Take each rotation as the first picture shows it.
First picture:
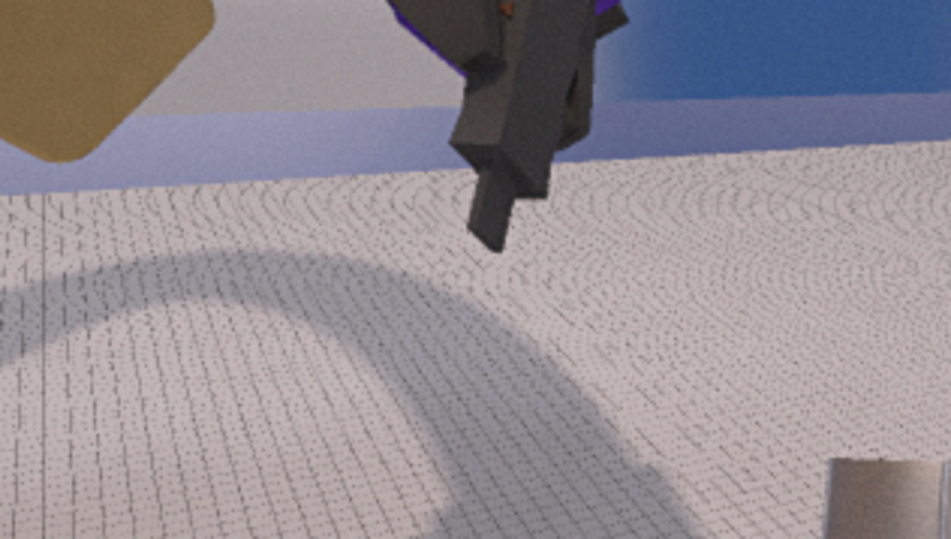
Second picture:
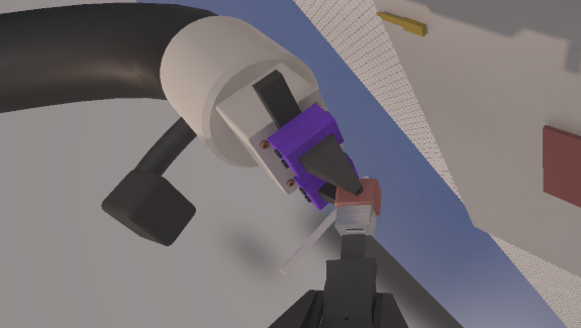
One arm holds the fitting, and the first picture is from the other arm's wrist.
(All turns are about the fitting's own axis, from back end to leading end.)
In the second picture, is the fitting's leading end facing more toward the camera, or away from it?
Away

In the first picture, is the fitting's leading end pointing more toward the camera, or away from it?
Toward

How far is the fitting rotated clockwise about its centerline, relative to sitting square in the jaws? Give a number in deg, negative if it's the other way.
8
